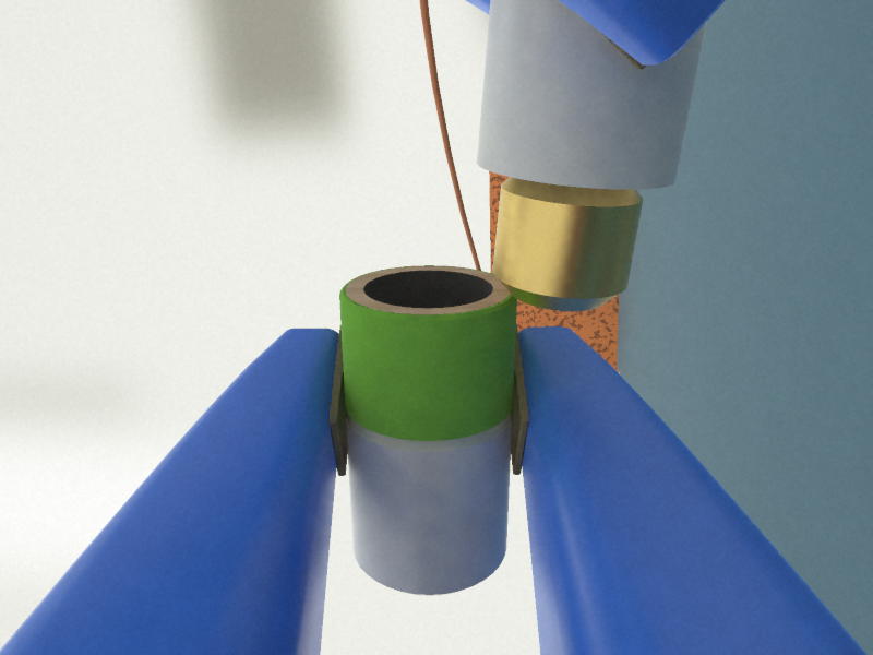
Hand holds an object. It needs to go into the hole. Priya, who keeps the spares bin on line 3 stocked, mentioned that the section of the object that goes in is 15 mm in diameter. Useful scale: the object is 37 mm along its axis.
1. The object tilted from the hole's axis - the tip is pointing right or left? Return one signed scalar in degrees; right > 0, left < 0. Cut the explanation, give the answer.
-4

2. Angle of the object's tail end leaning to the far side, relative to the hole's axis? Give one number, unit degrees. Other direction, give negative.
-1

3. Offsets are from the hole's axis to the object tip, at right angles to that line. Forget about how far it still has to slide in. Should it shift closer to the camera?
No
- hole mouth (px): x=428, y=287
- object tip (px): x=556, y=294
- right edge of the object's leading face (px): x=602, y=299
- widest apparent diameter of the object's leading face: 93 px
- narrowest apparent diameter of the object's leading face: 29 px
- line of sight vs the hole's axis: 73°

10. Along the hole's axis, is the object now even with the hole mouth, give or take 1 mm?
yes
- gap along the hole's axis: 0.8 mm
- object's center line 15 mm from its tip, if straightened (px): x=565, y=159
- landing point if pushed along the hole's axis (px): x=556, y=301
